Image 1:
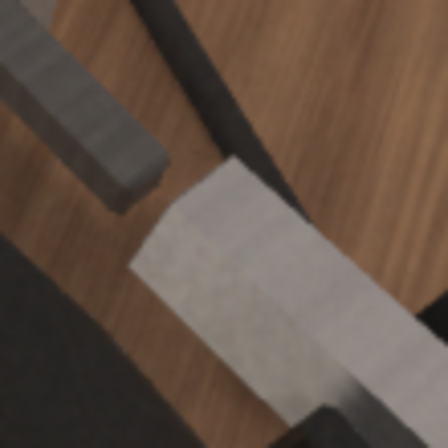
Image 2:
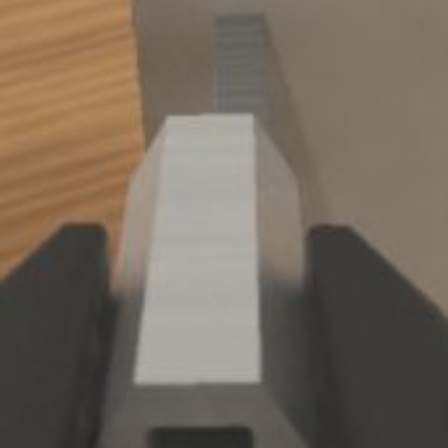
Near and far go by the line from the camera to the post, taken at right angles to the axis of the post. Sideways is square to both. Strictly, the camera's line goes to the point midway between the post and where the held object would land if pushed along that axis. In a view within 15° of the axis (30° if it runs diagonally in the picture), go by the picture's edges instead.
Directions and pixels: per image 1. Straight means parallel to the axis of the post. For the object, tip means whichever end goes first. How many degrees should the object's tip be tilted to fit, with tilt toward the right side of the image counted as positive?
2°
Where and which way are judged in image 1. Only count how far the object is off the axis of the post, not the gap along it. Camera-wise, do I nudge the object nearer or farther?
farther
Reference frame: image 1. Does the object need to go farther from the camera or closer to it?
Farther from the camera, by 8 mm.
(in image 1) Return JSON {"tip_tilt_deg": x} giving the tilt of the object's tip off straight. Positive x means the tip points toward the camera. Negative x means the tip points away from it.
{"tip_tilt_deg": -5}
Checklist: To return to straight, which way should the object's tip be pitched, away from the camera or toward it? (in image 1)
The tip should be pitched 5° toward the camera.
